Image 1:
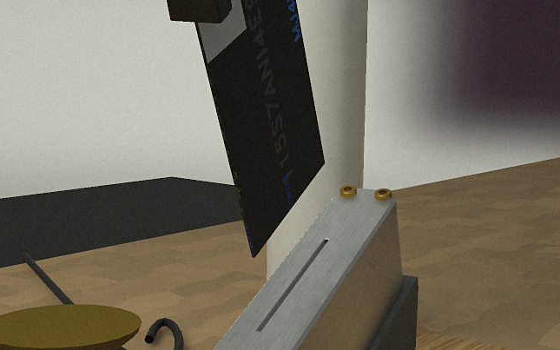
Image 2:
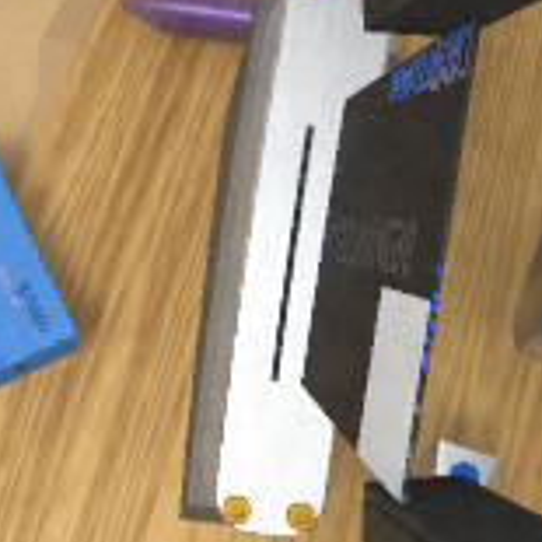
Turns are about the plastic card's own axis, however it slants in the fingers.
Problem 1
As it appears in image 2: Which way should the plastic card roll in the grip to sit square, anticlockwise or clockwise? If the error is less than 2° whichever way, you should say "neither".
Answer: anticlockwise
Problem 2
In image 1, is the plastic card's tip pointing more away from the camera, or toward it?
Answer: away
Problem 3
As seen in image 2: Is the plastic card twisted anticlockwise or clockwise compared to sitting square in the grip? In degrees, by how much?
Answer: 9° clockwise
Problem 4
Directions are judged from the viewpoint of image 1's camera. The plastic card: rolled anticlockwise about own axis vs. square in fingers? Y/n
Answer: no
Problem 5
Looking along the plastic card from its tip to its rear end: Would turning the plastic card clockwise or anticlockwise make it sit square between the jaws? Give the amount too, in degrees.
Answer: 9° clockwise
